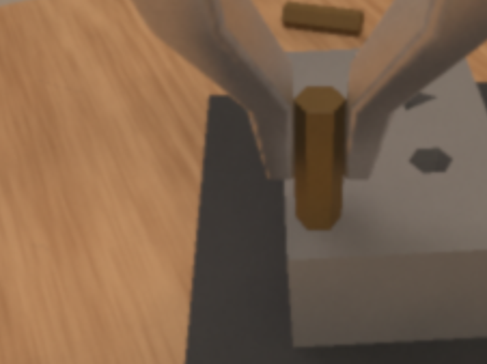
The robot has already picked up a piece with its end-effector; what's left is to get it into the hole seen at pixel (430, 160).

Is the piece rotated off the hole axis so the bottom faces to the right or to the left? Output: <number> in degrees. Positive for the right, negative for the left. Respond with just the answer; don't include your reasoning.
-1.5
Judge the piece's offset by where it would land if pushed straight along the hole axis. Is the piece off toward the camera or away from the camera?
toward the camera
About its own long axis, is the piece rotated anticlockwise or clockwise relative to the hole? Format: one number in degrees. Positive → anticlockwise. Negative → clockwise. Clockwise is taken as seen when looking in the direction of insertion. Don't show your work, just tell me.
-2.7
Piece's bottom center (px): (318, 216)
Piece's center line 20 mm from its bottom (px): (319, 142)
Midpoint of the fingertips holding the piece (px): (319, 154)
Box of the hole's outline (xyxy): [409, 147, 452, 173]
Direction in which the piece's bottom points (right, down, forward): [0.00, 0.71, 0.70]
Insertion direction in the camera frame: [0.03, 0.71, 0.70]
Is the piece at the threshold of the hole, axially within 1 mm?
Yes
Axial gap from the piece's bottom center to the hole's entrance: 0 mm
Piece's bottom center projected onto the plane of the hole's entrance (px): (318, 217)
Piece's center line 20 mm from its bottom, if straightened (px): (316, 142)
